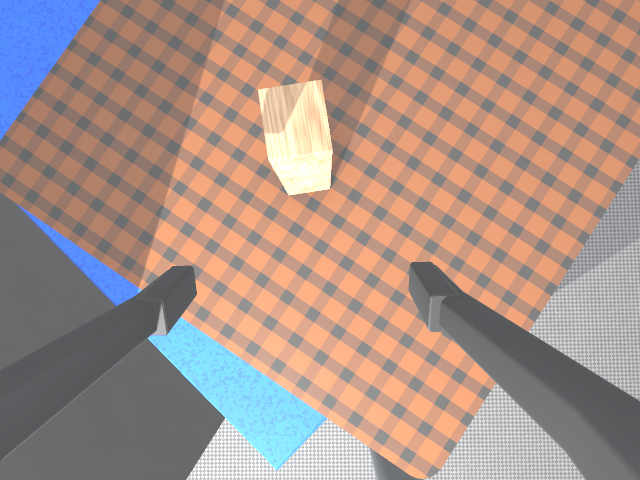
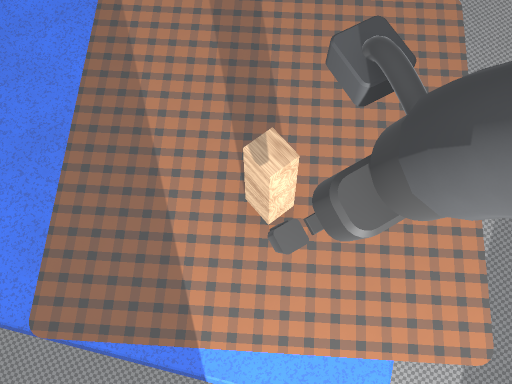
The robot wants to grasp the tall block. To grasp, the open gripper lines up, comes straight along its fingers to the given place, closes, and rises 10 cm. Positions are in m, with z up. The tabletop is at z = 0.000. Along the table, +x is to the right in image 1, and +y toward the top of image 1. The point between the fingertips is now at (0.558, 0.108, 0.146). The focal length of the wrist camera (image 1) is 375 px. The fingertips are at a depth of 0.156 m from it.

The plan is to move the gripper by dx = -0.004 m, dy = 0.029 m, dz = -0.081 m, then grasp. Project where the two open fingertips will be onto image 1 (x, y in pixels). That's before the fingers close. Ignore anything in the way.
(234, 228) and (374, 225)

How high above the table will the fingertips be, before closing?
0.065 m

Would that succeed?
No.

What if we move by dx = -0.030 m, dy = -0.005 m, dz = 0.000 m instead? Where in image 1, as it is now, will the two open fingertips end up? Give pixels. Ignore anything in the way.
(123, 291) and (335, 288)

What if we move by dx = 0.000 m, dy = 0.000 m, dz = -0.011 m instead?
(204, 278) and (403, 275)
